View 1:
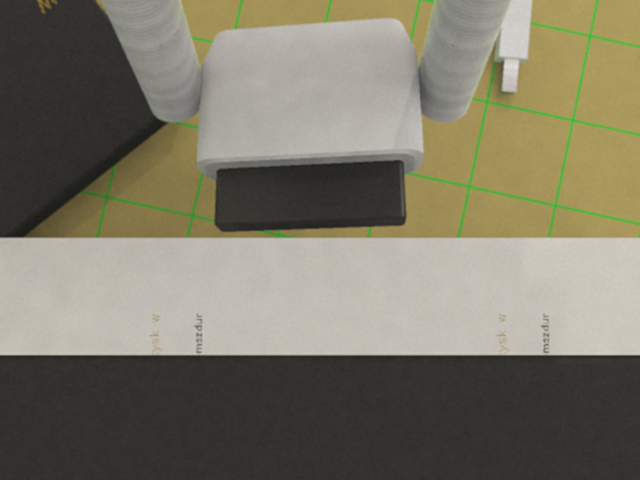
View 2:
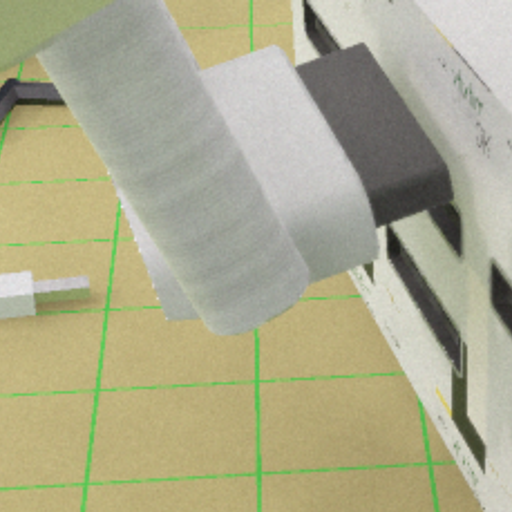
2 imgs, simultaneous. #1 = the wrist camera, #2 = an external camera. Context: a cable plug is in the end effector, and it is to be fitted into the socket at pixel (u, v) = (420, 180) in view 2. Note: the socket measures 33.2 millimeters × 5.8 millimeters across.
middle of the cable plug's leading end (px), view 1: (309, 225)
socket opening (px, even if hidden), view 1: (327, 242)
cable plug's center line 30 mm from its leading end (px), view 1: (309, 69)
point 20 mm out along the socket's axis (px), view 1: (327, 138)
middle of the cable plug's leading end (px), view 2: (407, 117)
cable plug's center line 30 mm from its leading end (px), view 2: (174, 201)
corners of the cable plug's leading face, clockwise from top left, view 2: (362, 38), (448, 166), (456, 202), (370, 73)
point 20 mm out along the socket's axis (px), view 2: (267, 203)
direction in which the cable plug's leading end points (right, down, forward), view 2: [0.93, -0.36, 0.09]
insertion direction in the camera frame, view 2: [0.96, -0.19, 0.22]
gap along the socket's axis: 3 mm
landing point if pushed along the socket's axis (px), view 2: (427, 114)
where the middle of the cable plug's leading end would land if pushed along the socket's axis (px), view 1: (309, 240)

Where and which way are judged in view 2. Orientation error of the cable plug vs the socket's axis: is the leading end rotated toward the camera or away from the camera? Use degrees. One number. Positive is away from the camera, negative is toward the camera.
-5

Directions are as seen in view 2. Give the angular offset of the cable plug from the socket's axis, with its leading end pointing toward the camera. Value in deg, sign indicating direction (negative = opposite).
5

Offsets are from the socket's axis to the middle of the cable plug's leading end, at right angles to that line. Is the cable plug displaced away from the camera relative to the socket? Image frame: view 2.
No

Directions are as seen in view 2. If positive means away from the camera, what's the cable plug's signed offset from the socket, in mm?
-7 mm

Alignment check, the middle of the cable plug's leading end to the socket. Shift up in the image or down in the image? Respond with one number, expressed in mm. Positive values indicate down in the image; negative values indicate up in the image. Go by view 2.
8

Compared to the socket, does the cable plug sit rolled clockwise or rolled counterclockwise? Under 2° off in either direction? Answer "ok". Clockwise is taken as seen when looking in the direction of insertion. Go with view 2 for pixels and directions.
clockwise

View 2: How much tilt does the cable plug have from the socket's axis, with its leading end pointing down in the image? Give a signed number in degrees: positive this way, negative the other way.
-11

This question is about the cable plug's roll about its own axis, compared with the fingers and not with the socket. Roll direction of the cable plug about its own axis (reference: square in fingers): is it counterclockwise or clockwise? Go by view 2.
clockwise
